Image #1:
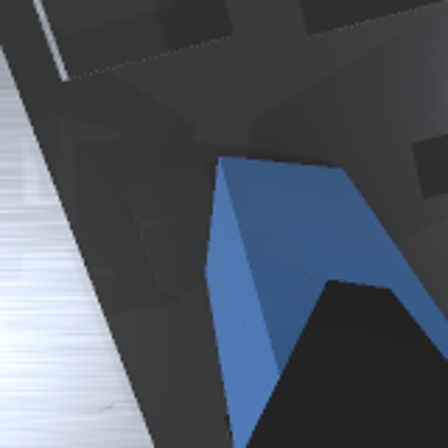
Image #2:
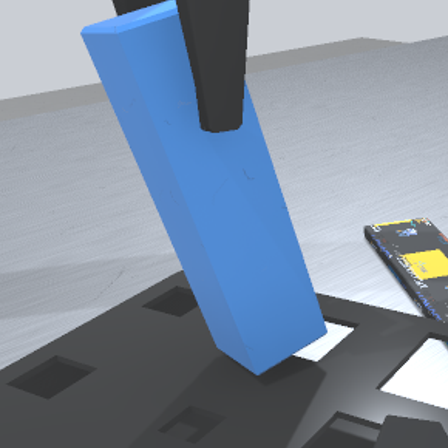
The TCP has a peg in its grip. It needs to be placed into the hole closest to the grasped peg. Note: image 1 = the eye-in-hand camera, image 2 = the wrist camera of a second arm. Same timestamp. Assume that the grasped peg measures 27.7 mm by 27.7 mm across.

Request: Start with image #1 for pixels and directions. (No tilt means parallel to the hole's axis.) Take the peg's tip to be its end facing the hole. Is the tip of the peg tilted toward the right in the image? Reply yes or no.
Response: no
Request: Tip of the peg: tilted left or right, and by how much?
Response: Left by 11°
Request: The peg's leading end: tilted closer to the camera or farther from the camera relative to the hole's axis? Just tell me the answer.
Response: closer
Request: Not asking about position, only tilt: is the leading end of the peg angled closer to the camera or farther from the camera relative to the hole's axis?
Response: closer
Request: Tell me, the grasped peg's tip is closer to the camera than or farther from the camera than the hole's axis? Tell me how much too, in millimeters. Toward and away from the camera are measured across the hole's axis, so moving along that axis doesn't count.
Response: 7.7 mm closer
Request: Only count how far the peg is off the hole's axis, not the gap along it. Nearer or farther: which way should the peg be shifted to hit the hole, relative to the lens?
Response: Farther
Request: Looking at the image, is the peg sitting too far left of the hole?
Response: No
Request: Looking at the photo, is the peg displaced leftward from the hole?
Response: No
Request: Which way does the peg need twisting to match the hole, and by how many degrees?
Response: Counterclockwise, 23°
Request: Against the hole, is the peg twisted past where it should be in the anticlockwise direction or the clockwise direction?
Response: clockwise
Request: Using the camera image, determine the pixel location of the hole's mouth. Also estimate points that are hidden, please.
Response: (200, 227)
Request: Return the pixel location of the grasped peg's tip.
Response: (272, 219)
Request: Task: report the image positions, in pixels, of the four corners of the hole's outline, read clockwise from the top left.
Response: (122, 185), (242, 154), (275, 268), (161, 297)
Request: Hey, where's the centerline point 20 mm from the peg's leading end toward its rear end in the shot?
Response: (286, 255)
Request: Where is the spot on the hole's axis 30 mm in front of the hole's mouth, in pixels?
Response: (184, 270)
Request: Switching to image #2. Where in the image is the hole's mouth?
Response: (305, 333)
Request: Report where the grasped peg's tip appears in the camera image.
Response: (272, 342)
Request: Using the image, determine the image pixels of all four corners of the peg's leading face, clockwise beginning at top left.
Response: (222, 349), (284, 314), (323, 335), (259, 375)
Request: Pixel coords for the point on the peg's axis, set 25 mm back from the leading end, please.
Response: (247, 277)
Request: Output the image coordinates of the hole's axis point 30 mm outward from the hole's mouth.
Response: (297, 255)
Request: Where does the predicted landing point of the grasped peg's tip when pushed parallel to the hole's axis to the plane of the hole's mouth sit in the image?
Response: (274, 355)
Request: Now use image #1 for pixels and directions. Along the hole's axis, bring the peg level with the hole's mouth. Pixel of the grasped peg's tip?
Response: (273, 213)
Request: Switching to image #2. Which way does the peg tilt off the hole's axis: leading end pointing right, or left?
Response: right
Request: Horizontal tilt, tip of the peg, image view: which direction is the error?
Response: Right
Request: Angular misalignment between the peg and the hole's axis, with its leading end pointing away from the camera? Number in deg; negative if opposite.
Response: 1
